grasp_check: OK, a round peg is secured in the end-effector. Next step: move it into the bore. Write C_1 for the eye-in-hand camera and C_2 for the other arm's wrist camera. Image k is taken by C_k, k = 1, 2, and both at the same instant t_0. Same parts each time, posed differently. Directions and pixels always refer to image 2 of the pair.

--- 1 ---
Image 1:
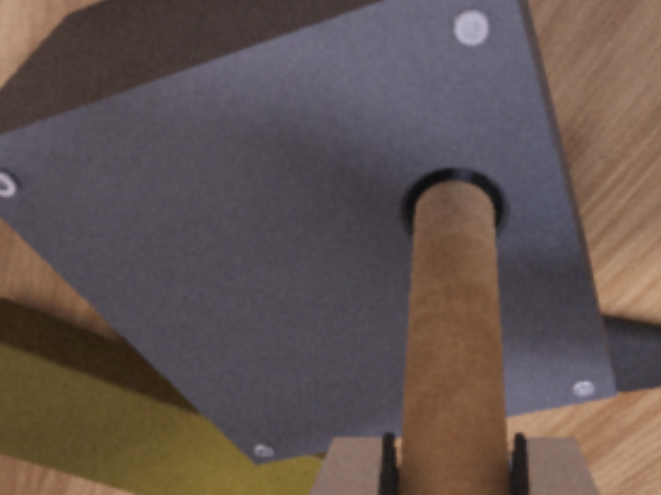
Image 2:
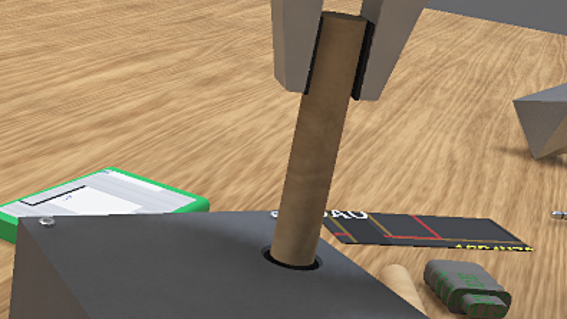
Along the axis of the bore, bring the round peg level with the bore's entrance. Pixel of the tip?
(291, 257)

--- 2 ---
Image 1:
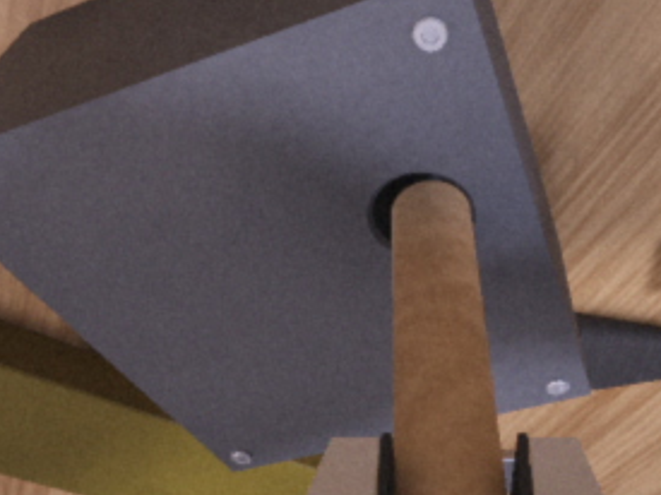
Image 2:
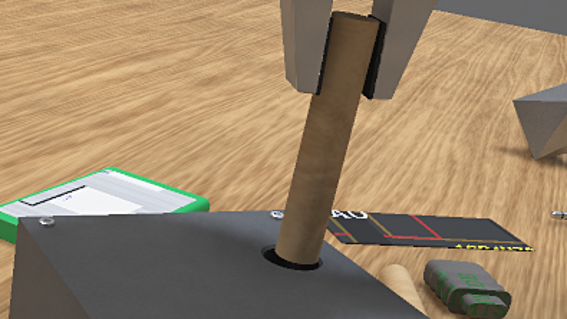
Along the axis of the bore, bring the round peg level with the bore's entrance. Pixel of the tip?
(296, 256)

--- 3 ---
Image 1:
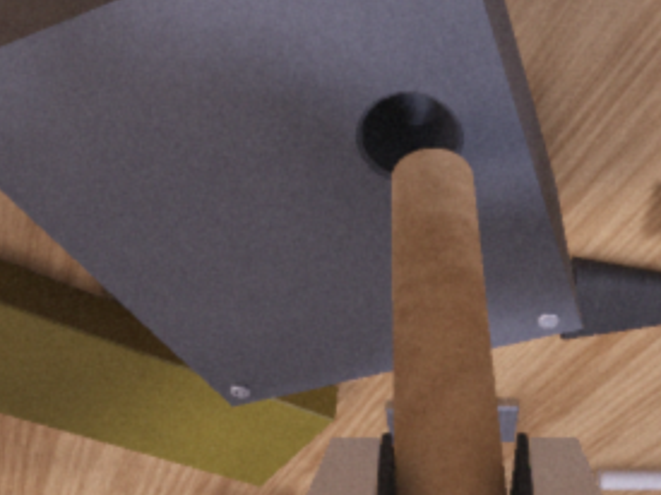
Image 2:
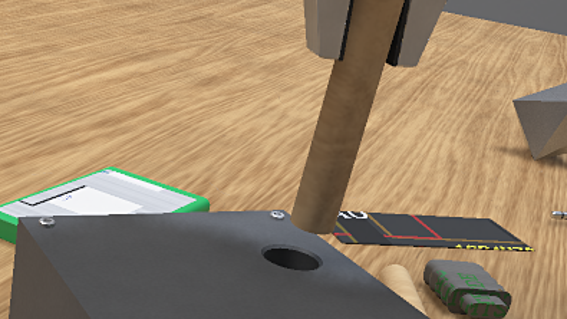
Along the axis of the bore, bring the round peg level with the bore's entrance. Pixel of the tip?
(304, 258)

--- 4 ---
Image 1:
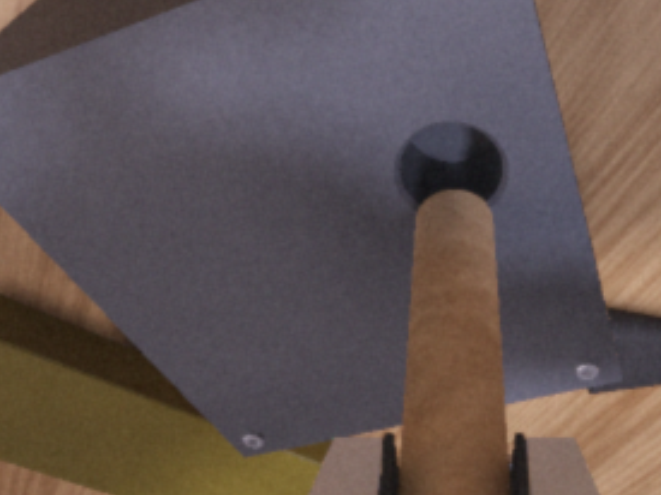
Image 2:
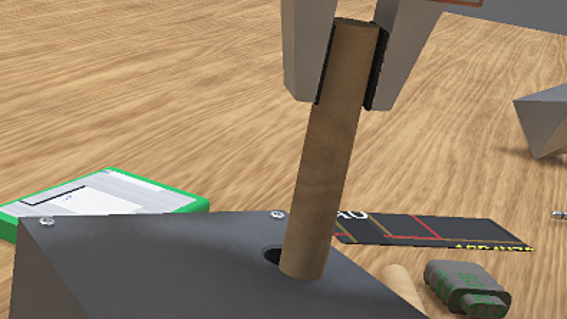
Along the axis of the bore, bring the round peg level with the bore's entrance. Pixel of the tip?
(301, 270)
